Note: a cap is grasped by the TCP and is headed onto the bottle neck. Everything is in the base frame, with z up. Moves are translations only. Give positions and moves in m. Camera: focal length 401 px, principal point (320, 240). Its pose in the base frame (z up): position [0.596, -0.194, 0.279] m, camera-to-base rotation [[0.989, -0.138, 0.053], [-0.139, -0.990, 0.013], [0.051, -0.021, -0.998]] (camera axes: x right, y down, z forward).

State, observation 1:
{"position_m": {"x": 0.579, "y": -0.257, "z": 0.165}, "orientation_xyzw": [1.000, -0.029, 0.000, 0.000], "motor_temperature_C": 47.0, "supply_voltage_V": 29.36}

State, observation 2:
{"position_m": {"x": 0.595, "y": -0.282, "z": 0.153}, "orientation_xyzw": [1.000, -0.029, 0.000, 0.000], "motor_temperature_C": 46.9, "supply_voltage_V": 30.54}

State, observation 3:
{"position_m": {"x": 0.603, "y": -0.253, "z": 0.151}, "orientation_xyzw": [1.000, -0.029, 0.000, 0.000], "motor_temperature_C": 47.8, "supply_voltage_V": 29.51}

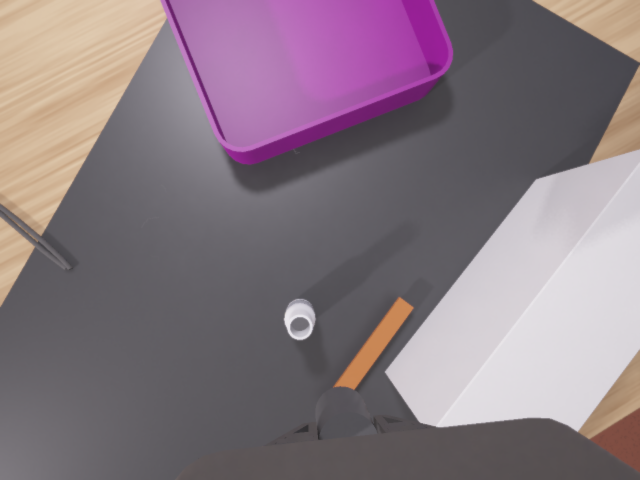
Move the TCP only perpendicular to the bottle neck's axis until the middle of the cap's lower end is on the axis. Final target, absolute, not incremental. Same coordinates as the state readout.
{"x": 0.591, "y": -0.234, "z": 0.151}

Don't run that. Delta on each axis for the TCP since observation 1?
{"x": 0.024, "y": 0.004, "z": -0.014}
